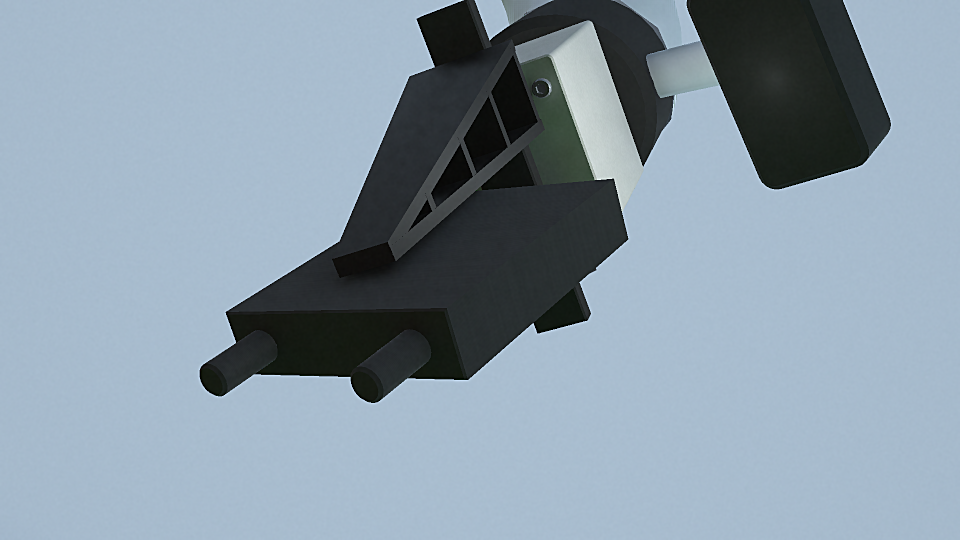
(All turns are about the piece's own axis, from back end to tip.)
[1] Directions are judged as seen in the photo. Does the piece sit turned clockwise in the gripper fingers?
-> Yes
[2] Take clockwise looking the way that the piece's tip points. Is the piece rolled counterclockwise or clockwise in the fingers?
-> Counterclockwise
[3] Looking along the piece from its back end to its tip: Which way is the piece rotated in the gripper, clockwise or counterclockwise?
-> Counterclockwise
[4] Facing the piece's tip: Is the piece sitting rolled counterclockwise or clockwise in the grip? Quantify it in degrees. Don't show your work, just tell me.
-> 7° clockwise
